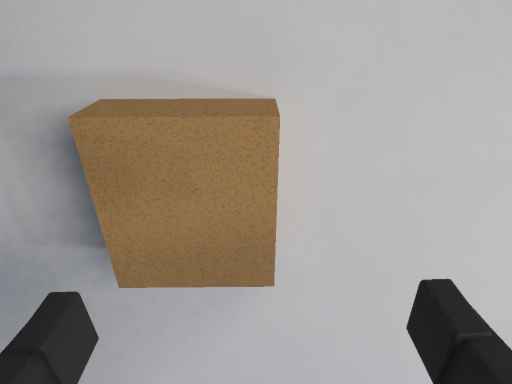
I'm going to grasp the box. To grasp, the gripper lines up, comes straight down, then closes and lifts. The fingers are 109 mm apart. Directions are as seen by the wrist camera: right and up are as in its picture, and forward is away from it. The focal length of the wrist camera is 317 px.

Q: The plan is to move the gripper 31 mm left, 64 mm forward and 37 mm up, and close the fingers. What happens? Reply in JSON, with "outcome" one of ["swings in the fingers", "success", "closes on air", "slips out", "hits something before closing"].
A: {"outcome": "success"}

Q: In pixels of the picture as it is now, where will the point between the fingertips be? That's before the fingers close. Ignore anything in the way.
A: (195, 198)
